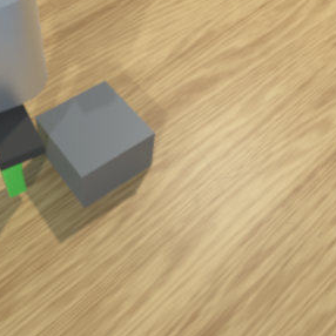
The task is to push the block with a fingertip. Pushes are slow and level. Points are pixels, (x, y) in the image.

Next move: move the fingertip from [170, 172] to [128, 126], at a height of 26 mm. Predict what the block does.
It slides, and turns counterclockwise by about 30° (seen from above).
